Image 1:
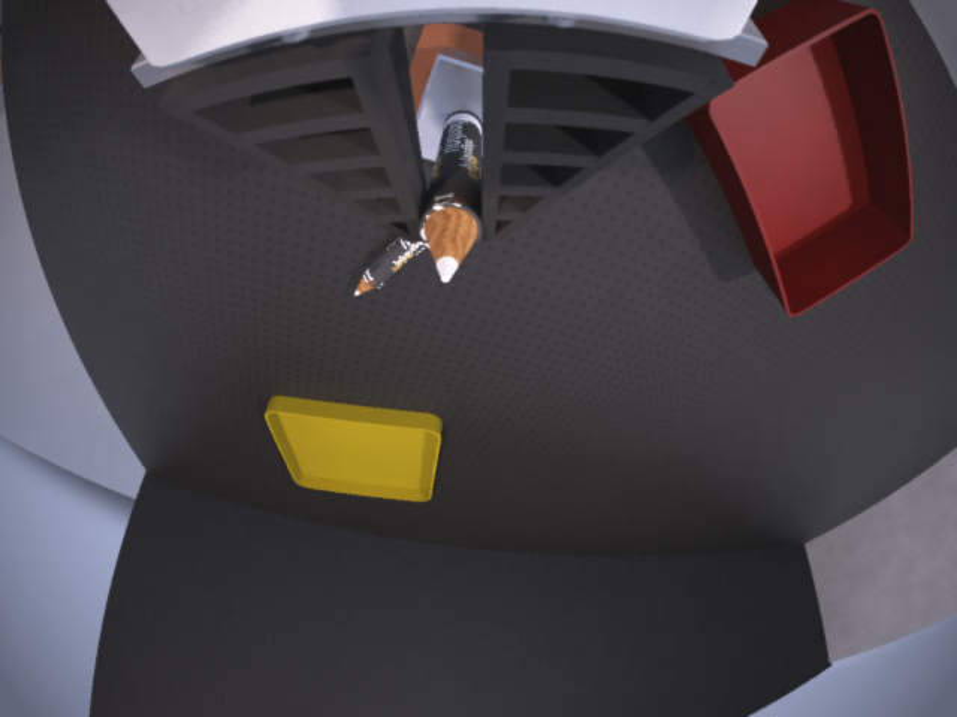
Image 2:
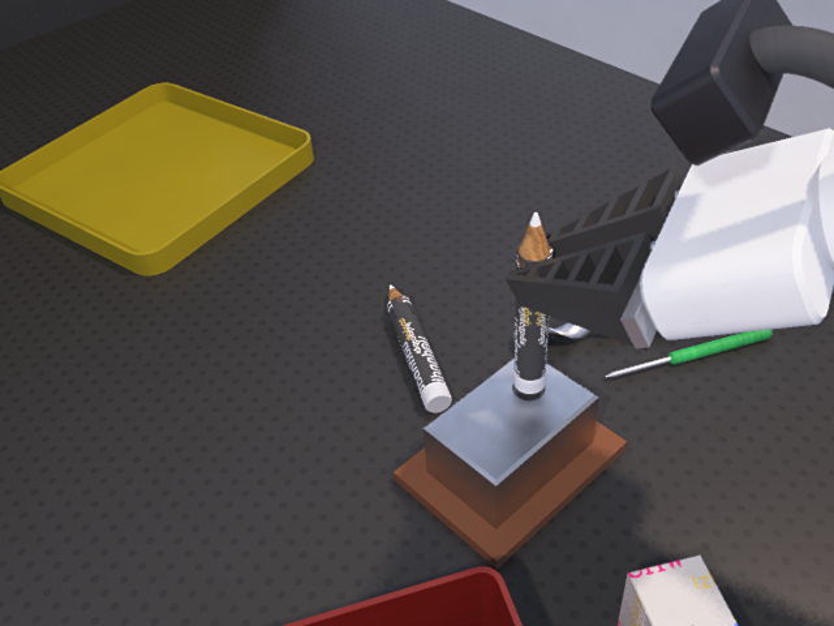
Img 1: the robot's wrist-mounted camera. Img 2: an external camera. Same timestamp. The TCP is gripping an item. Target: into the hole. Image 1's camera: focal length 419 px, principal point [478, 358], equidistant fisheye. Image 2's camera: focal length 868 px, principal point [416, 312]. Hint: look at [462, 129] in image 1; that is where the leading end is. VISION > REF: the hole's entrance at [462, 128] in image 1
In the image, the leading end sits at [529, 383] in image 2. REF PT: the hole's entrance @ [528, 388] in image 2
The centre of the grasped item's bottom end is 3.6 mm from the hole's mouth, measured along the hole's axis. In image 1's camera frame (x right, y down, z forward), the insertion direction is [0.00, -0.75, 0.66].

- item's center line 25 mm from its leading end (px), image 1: [460, 149]
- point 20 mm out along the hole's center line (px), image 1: [461, 142]
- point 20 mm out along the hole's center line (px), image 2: [529, 360]
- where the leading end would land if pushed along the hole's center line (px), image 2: [529, 388]
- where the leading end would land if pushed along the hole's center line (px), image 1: [462, 127]
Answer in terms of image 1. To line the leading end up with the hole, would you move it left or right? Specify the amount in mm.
0.0 mm
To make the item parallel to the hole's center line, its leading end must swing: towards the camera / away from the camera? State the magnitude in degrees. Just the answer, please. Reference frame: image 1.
0 deg
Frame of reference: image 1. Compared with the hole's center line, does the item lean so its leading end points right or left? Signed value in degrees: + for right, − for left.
0
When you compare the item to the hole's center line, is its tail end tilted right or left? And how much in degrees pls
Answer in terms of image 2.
0 deg
